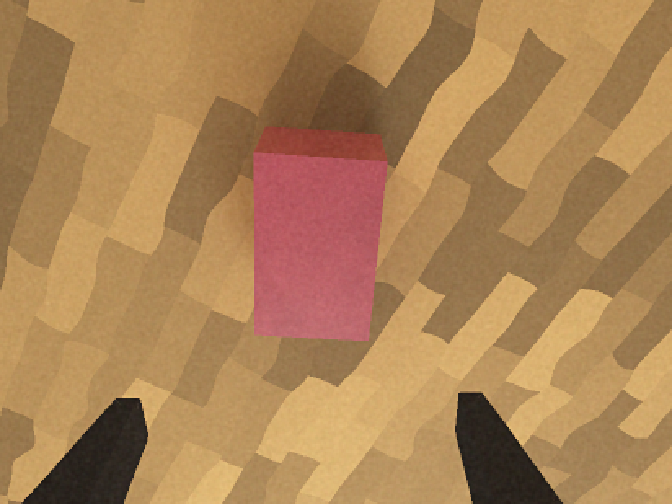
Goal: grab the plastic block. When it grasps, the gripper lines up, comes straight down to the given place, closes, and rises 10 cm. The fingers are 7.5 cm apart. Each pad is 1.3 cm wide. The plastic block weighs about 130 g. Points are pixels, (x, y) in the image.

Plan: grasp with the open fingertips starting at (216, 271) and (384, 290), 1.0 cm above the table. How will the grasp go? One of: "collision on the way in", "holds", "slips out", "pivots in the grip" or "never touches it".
holds
